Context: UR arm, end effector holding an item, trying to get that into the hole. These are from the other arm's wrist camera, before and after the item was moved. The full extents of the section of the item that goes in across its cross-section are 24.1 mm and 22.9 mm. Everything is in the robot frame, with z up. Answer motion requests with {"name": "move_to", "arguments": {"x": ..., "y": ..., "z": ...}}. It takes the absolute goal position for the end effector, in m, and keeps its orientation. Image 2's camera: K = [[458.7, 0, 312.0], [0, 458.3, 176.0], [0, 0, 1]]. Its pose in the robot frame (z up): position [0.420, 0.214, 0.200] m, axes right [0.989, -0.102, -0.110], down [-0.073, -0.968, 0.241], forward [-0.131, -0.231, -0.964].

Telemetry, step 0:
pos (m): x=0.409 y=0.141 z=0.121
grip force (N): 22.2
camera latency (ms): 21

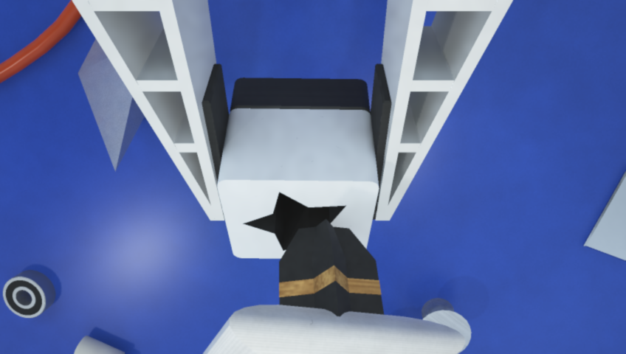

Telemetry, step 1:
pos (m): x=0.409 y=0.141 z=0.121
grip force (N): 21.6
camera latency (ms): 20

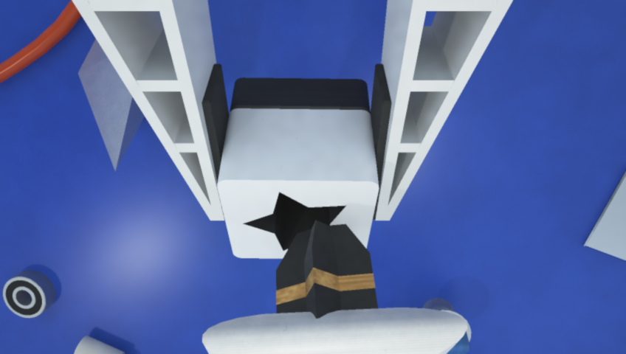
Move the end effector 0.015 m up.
{"name": "move_to", "arguments": {"x": 0.409, "y": 0.141, "z": 0.136}}
